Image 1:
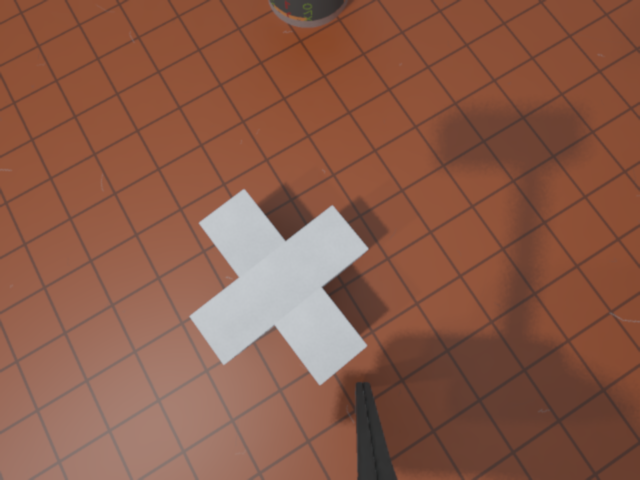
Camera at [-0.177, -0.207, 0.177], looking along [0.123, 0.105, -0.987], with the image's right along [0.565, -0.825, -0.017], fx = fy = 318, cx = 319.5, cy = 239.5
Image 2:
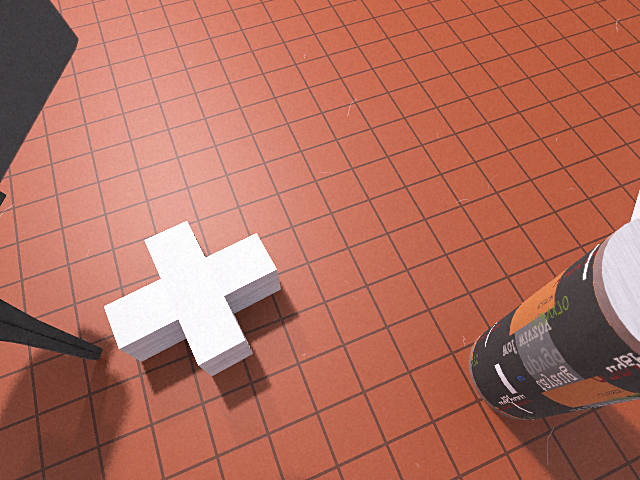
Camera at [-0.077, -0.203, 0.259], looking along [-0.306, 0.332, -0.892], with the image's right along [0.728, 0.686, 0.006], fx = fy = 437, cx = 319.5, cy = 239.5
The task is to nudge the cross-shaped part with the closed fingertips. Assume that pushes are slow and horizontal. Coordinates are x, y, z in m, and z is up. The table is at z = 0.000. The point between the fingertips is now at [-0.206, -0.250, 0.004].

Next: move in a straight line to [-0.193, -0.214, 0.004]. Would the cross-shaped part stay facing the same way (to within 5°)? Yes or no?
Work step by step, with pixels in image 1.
The push goes from [362, 386] to [318, 323].
In image 1, it goes mostly up.
The center of mass is at [284, 283].
The push's line passes through the center of mass.
Pushing up, through the center of mass, slides it with almost no turn.
Answer: Yes
